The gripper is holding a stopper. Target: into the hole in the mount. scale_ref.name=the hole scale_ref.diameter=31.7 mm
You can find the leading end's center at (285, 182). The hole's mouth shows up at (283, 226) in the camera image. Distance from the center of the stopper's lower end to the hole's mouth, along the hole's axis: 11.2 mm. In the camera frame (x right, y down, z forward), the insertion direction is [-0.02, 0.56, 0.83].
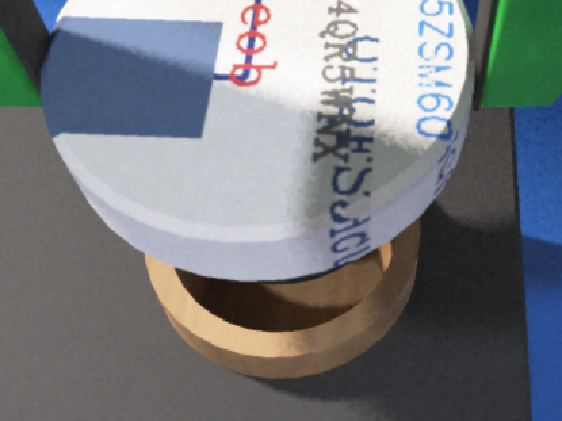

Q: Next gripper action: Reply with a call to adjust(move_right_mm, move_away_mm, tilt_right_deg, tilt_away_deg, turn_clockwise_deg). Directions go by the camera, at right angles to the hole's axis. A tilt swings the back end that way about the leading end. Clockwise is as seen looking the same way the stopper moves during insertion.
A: adjust(-1.0, 0.2, 2, 2, 0)
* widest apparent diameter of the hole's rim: 228 px
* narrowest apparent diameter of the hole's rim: 194 px
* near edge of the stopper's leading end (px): (299, 282)
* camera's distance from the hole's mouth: 11.6 cm
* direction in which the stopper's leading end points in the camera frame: [0.00, 0.53, 0.85]
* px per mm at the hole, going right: 7.2
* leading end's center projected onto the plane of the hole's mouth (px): (290, 226)
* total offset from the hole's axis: 1.0 mm
